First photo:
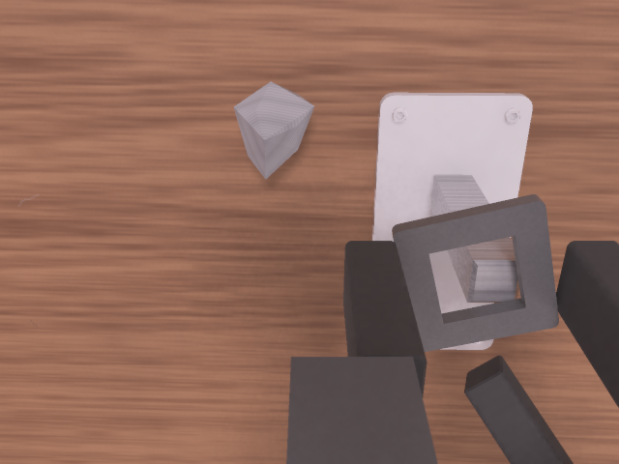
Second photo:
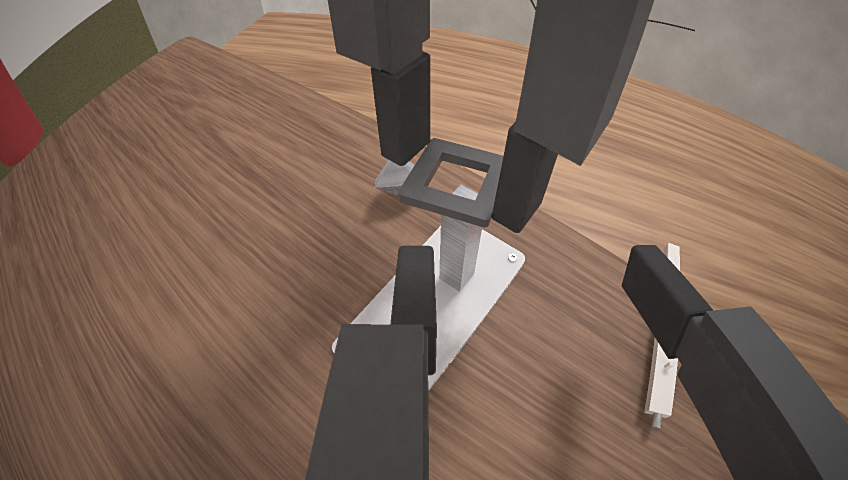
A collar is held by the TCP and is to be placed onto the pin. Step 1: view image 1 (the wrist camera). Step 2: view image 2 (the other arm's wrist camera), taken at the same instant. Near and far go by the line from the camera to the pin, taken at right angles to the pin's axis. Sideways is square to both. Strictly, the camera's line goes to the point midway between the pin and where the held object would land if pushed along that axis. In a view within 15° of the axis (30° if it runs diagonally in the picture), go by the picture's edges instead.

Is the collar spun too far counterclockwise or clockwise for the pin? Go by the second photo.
Counterclockwise
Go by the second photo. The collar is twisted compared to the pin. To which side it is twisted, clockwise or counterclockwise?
Counterclockwise
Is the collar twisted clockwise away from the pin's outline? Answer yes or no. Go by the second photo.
No
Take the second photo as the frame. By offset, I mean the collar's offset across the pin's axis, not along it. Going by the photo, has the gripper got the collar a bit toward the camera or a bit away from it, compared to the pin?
A bit away from the camera, 5.8 mm.
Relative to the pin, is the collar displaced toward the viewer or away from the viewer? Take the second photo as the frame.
Away from the viewer
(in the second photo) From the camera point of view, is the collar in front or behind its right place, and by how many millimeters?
Behind, 5.8 mm
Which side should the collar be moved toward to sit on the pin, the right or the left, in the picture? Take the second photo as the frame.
right
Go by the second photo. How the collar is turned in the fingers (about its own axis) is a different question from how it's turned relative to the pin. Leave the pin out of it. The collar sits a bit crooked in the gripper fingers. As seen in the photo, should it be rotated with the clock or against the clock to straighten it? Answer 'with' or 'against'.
with
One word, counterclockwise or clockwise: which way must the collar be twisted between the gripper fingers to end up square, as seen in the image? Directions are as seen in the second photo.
clockwise
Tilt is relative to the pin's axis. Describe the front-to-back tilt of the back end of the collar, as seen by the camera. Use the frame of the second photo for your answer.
Leaning away from the camera
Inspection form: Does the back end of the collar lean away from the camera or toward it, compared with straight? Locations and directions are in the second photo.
The back end leans 2° away from the camera.
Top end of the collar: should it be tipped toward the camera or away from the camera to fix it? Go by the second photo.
toward
